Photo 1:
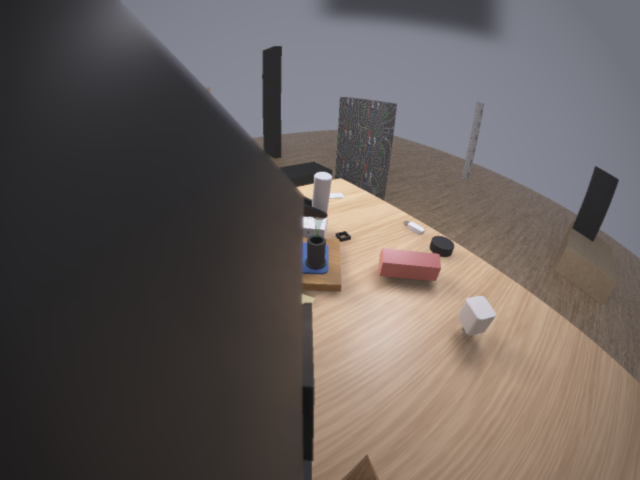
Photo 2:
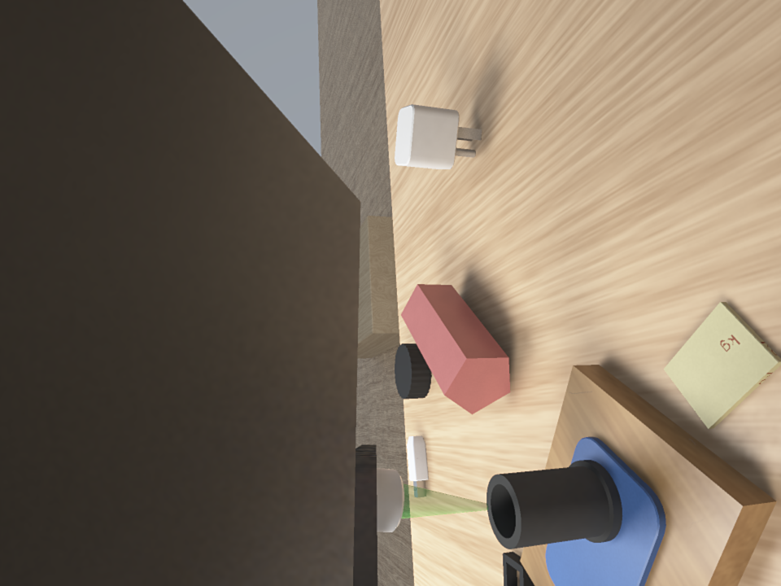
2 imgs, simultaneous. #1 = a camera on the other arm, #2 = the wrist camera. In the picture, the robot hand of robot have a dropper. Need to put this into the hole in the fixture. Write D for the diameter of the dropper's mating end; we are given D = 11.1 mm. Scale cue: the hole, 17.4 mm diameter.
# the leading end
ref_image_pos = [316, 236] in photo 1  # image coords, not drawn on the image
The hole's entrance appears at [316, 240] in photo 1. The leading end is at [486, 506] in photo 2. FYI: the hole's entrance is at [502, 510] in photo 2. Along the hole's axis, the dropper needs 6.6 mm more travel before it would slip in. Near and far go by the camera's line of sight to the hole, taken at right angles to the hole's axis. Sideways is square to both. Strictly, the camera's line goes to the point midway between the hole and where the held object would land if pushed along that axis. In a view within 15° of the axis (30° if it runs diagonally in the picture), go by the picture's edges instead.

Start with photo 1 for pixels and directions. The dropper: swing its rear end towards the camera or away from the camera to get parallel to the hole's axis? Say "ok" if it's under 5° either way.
Away
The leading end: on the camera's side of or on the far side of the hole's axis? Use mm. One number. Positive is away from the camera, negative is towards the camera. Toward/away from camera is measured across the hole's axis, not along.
-3
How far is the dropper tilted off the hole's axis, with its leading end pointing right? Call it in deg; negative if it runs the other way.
-3.1
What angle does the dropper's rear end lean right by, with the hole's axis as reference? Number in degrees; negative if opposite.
3.1
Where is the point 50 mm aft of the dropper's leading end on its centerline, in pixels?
[320, 204]
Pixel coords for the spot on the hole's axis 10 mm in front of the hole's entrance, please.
[316, 233]
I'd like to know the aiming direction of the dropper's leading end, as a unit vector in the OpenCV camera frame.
[-0.09, 0.73, 0.68]
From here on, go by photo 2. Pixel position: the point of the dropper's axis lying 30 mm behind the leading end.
[404, 501]
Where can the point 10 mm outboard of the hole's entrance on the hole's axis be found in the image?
[476, 513]
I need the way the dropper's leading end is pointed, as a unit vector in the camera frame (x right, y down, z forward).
[0.94, 0.18, 0.29]
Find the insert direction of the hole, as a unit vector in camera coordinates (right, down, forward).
[0.95, 0.02, 0.30]
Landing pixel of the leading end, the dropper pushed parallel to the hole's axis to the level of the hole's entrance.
[504, 504]
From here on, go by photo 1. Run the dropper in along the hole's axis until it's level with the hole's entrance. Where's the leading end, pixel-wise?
[316, 241]
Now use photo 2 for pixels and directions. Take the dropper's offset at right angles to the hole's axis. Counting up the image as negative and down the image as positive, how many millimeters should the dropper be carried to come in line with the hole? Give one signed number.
+2 mm
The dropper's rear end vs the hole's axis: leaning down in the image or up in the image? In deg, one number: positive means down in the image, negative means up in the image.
-8.6
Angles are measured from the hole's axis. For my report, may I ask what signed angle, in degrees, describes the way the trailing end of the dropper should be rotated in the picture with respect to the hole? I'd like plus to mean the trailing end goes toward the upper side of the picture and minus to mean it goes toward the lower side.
-8.6°
